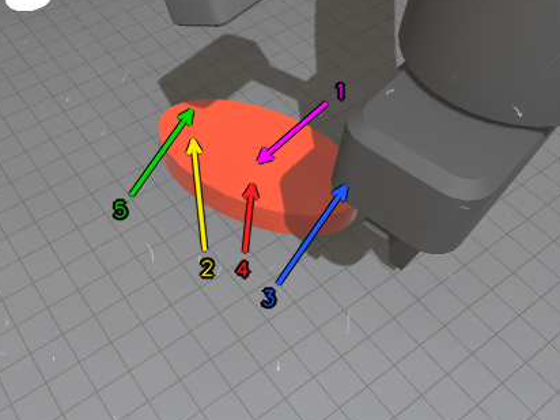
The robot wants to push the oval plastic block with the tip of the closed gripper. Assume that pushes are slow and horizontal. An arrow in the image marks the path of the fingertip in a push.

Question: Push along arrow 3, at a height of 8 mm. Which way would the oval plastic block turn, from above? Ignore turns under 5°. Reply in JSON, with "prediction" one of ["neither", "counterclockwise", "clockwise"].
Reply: {"prediction": "counterclockwise"}
